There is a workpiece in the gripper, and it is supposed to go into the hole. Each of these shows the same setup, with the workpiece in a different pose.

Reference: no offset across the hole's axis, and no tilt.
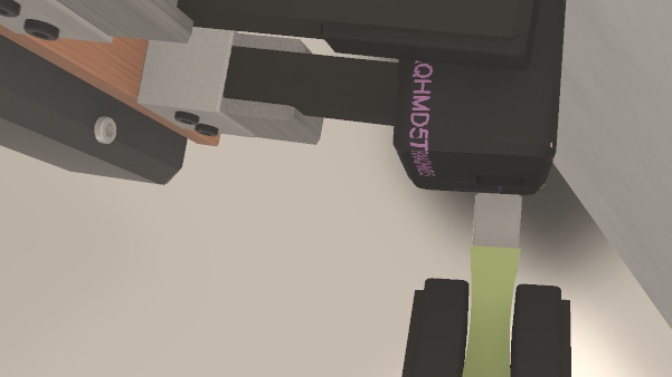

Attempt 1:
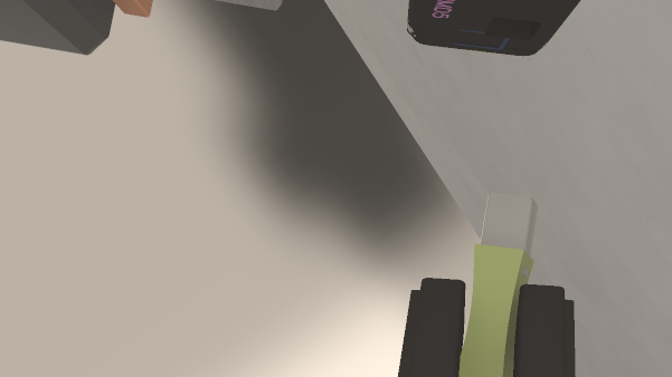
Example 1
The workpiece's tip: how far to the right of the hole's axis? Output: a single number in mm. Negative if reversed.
2
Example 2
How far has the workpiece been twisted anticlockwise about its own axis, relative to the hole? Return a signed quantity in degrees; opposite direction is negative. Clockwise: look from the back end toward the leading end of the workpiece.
22
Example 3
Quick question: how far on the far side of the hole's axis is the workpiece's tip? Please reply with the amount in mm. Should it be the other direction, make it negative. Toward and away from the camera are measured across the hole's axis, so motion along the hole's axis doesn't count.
5
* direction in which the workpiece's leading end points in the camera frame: [0.16, -0.99, 0.03]

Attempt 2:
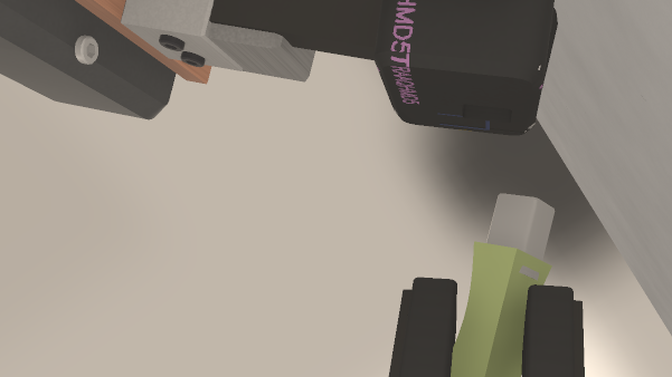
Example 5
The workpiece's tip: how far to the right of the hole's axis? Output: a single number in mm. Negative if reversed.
8
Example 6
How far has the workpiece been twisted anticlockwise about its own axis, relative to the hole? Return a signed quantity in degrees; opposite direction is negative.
30
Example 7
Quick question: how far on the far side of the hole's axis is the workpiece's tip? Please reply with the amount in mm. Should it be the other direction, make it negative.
6
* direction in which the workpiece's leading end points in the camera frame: [0.25, -0.97, 0.03]

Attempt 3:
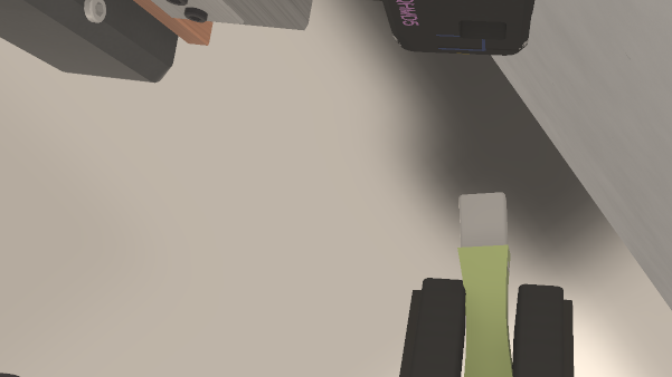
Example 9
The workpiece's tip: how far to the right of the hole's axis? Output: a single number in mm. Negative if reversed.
2
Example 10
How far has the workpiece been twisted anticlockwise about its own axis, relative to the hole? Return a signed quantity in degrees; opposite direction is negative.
3
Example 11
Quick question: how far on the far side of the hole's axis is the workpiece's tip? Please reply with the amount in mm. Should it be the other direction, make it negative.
0
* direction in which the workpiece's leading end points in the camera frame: [-0.04, -1.00, 0.06]

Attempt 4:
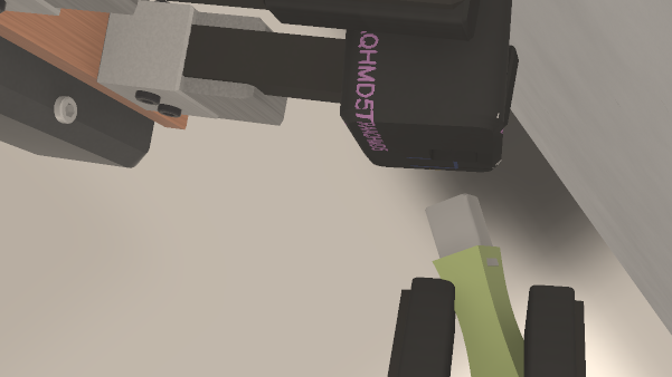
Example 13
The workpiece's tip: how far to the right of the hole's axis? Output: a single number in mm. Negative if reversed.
0
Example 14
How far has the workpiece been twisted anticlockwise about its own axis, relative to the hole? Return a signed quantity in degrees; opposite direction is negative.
17
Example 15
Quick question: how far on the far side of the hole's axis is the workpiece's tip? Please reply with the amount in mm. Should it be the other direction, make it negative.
1
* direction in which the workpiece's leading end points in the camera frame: [-0.29, -0.95, 0.06]

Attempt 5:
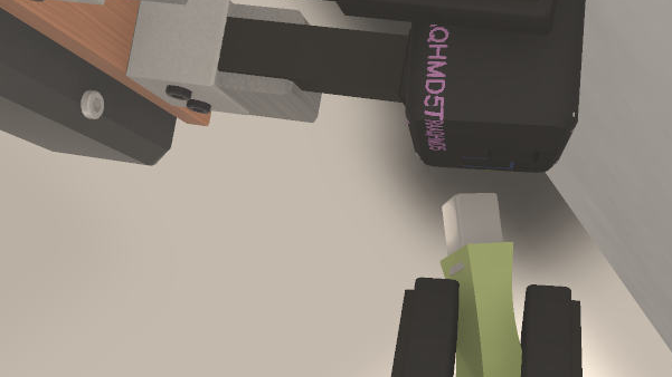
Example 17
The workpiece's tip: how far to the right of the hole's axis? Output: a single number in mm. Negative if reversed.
-6
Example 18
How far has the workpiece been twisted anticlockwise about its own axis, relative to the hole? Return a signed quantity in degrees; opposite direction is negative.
-21
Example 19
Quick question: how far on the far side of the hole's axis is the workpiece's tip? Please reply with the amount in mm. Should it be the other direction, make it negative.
7
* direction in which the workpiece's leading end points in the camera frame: [-0.11, -0.99, 0.12]

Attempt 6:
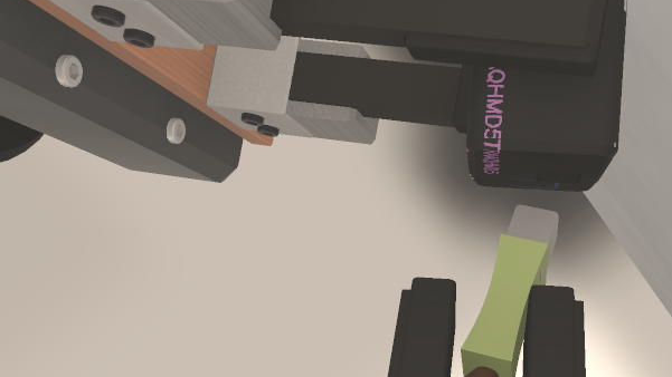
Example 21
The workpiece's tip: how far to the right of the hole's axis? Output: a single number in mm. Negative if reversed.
-3
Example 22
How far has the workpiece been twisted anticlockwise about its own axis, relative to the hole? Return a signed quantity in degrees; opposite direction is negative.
6
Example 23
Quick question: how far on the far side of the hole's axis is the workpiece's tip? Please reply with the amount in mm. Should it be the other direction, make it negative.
-2
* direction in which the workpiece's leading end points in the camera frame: [0.32, -0.82, 0.47]

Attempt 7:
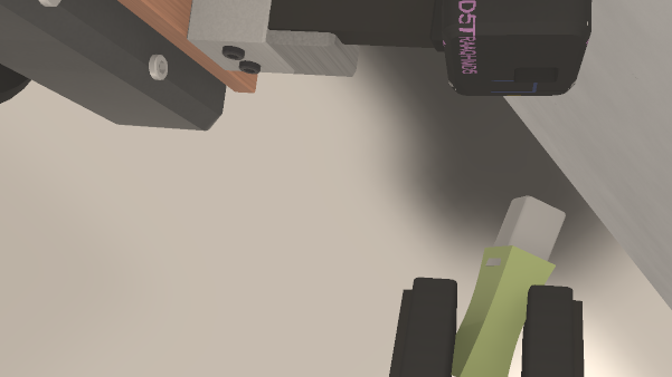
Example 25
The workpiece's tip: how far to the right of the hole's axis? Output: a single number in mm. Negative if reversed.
1
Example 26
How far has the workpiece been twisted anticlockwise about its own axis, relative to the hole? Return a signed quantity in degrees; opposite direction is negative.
-21
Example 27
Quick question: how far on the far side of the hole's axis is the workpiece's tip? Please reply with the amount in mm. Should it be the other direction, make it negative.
-10
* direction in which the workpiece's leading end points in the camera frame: [0.38, -0.93, 0.05]
